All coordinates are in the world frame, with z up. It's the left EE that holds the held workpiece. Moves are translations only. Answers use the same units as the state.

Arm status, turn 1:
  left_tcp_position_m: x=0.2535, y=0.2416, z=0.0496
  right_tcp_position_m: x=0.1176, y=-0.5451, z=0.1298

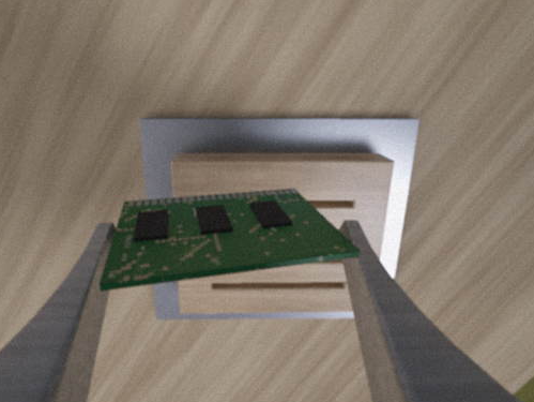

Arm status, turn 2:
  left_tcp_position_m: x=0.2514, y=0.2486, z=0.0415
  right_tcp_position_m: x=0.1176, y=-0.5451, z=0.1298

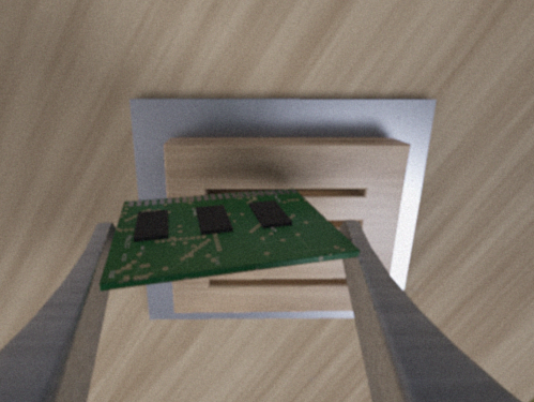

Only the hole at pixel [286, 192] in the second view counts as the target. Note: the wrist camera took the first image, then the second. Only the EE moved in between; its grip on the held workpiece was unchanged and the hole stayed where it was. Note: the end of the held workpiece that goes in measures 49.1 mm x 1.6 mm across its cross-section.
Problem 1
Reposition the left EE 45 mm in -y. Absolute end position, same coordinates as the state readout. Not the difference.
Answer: x=0.2514, y=0.2036, z=0.0415

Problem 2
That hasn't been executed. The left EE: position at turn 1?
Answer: x=0.2535, y=0.2416, z=0.0496

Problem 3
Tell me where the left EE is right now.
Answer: x=0.2514, y=0.2486, z=0.0415
